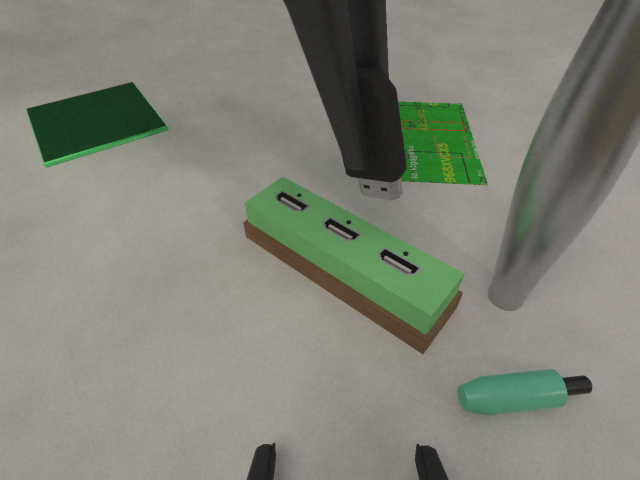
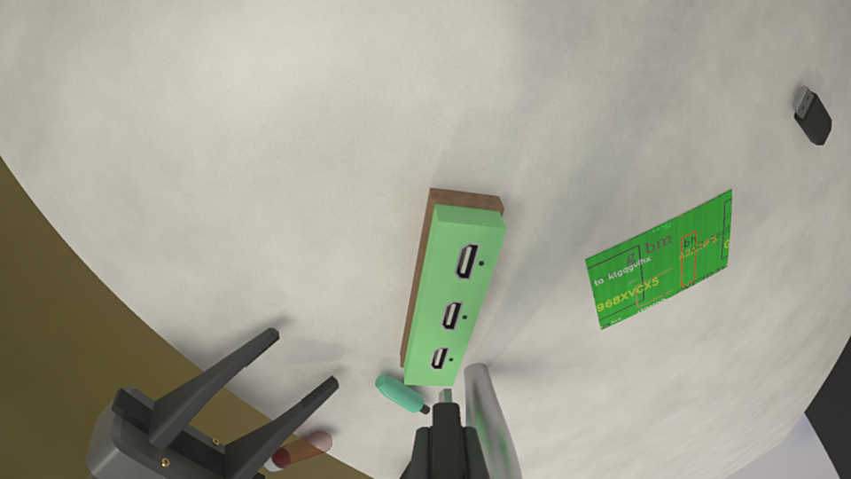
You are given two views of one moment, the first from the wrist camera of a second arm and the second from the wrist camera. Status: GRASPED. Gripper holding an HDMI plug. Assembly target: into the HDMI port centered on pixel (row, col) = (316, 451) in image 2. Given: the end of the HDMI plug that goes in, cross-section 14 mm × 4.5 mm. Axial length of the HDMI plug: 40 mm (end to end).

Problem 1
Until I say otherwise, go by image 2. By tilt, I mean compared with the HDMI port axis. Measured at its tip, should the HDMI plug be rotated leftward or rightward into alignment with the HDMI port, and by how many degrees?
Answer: Leftward, 2°
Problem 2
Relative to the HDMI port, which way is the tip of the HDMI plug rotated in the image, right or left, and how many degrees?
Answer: Right, 2 degrees
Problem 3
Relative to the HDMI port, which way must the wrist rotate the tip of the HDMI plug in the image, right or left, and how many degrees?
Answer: Left, 2 degrees
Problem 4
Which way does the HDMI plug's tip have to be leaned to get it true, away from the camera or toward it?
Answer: Toward
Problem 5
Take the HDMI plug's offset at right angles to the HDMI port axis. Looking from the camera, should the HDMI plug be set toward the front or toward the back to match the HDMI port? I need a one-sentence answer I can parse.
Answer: It should be set toward the front.
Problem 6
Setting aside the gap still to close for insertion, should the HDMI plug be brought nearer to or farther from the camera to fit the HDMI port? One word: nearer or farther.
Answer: nearer
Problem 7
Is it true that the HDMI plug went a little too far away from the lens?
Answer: Yes
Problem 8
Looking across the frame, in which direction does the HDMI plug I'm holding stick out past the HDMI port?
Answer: To the left.
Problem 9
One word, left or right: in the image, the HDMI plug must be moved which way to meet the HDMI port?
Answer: right
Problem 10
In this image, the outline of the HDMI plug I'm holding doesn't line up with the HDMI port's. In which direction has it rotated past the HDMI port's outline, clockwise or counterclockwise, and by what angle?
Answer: Counterclockwise, 9°.
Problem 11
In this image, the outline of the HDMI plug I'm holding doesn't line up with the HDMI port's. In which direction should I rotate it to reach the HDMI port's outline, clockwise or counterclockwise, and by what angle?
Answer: Clockwise, 9°.
